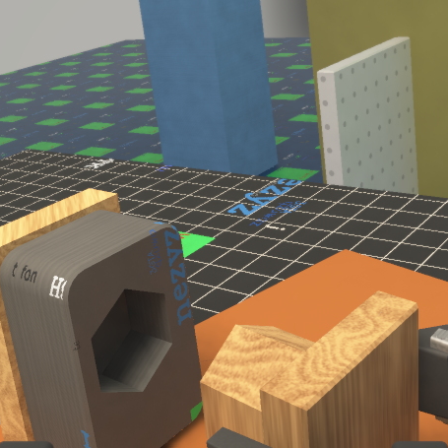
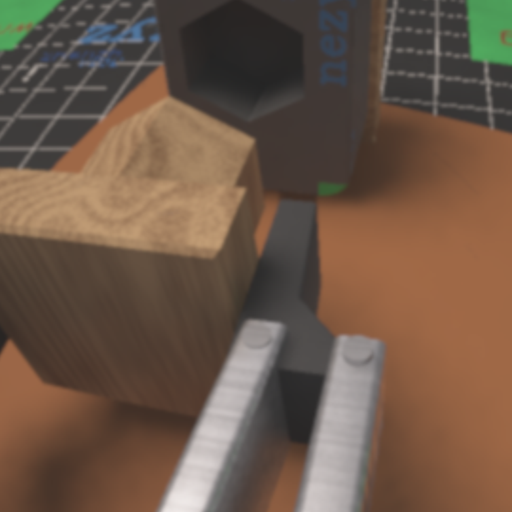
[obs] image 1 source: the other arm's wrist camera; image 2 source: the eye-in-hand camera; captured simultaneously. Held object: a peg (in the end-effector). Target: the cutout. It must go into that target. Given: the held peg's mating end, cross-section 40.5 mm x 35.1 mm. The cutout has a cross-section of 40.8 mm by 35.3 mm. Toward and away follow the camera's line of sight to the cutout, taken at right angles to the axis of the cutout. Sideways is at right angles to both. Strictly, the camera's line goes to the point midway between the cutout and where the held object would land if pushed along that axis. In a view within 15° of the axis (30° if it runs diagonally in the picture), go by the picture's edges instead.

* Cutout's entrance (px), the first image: [134, 341]
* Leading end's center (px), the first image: [240, 380]
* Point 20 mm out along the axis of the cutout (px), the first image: [175, 356]
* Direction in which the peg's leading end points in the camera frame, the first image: [-0.75, -0.16, 0.64]
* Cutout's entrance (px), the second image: [242, 62]
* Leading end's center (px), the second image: [187, 168]
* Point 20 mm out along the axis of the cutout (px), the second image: [219, 99]
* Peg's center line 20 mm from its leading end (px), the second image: [154, 232]
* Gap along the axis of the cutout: 47 mm
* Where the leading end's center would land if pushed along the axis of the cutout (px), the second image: [245, 65]
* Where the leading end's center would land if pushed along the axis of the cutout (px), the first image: [136, 342]
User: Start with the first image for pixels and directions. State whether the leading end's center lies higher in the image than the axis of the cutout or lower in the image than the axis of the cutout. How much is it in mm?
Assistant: 0 mm
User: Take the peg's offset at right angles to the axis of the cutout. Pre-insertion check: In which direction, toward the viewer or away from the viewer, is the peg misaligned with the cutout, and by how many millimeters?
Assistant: Away from the viewer, 1 mm
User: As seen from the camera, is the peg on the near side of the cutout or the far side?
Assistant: far
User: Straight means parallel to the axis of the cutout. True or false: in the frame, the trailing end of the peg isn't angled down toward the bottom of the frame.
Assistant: False
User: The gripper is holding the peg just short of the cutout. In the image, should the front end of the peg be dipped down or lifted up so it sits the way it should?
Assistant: down
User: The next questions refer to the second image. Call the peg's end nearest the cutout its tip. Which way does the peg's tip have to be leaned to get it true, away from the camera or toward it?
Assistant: Away
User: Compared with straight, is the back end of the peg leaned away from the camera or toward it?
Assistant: Away from the camera
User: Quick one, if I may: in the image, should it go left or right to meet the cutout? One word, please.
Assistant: left
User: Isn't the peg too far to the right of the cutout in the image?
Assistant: Yes
